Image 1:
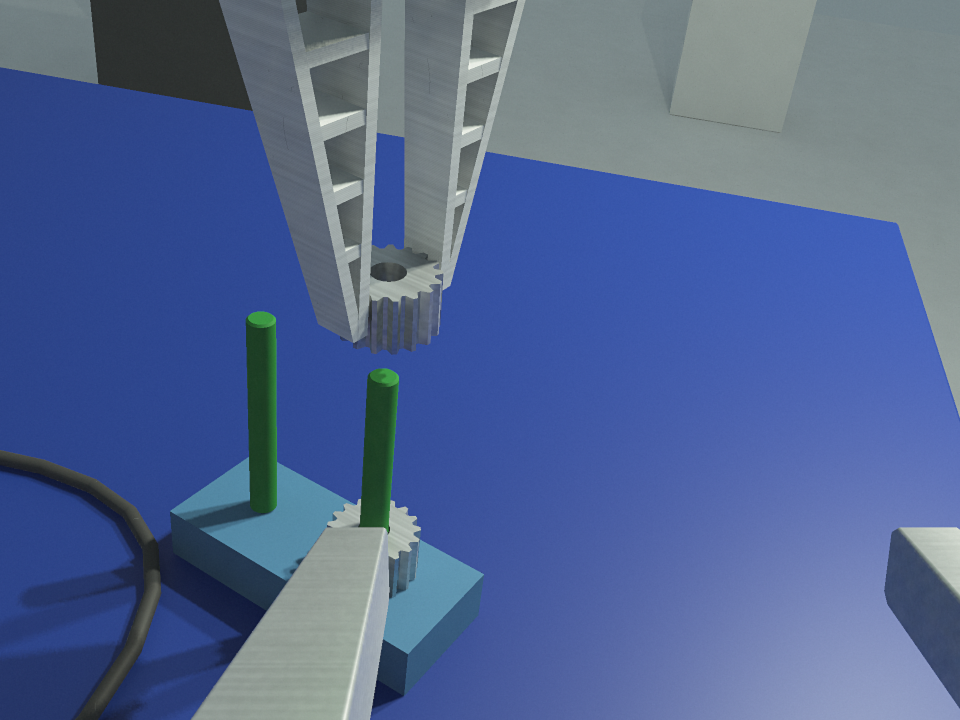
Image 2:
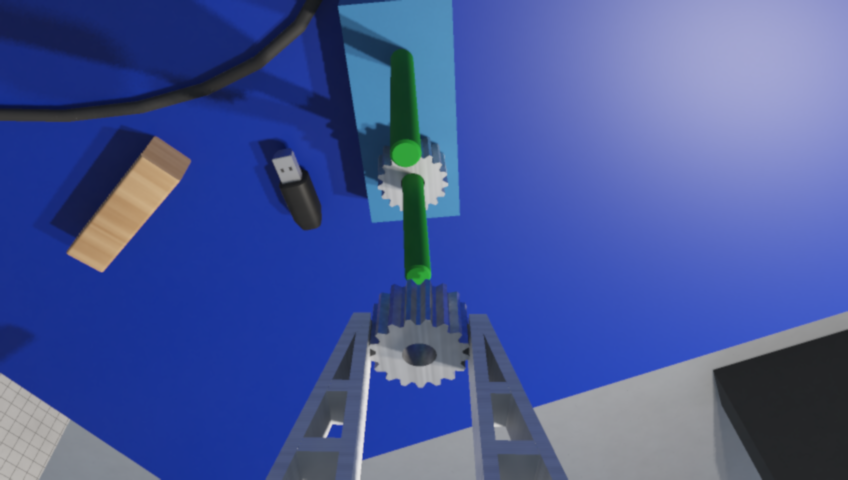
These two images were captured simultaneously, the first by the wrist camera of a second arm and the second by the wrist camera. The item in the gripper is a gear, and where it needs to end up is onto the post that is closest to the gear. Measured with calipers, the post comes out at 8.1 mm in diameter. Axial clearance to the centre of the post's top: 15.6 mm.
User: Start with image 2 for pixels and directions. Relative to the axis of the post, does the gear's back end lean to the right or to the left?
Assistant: left
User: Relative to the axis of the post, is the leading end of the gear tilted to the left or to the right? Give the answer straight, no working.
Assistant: right
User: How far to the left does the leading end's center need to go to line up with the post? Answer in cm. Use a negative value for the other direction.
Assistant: 0.0
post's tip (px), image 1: x=383, y=375
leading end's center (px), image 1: x=386, y=323
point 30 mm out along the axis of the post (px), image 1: x=389, y=272
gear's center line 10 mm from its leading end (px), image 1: x=387, y=289
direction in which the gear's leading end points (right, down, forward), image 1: [-0.07, 0.81, 0.58]
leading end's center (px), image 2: x=419, y=313
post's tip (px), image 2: x=417, y=276
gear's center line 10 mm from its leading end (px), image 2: x=419, y=341
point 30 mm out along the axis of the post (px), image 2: x=422, y=353
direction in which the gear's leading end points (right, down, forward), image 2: [0.01, -0.62, 0.79]
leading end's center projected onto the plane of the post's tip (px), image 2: x=417, y=276
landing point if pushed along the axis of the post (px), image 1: x=383, y=375
